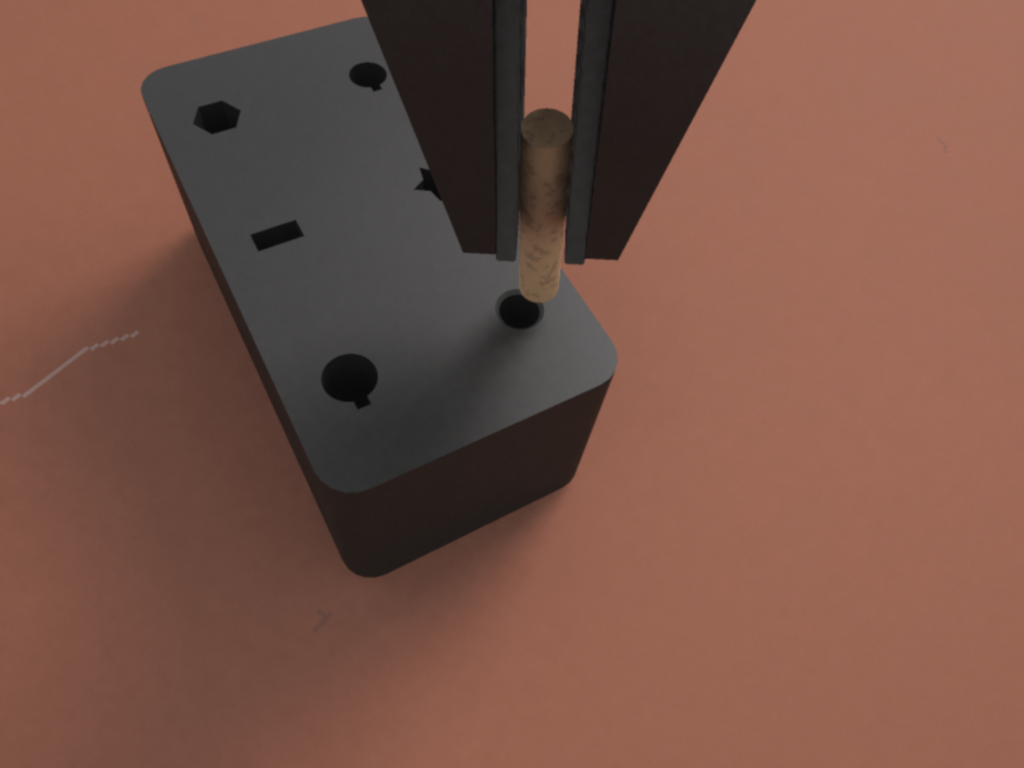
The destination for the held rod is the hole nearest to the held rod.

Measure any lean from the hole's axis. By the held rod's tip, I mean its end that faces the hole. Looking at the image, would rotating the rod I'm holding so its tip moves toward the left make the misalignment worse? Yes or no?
No
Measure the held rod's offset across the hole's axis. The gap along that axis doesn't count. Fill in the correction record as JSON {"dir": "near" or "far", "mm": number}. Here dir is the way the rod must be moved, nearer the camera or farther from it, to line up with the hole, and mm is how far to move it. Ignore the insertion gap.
{"dir": "near", "mm": 2}
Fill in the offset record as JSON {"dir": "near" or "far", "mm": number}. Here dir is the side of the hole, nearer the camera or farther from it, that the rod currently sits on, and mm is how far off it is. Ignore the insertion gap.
{"dir": "far", "mm": 2}
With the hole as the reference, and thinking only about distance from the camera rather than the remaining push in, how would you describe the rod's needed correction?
Closer to the camera
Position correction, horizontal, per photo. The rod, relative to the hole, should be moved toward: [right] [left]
Left
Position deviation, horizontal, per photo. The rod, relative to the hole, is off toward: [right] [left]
Right
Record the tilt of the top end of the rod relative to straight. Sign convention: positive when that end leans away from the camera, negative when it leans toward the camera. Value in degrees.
-5°
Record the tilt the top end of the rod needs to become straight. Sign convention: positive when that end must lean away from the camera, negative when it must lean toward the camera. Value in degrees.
5°
